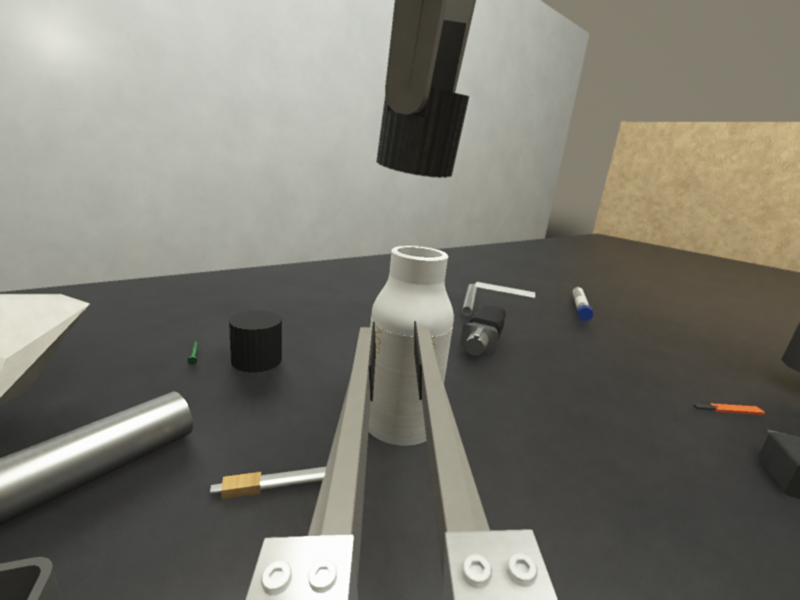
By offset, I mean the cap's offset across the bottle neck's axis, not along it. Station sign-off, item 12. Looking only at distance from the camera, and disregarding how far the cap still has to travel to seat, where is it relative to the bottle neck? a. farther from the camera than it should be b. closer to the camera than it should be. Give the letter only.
b

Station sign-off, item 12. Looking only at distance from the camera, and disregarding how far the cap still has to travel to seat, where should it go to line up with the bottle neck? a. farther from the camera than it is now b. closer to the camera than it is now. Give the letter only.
a

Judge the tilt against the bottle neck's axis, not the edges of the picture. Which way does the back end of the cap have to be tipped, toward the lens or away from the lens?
Away from the lens

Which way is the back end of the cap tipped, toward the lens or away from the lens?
Toward the lens

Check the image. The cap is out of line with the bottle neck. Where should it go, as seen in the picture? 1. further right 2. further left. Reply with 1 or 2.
1

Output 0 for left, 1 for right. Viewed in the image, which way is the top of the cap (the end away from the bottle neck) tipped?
1
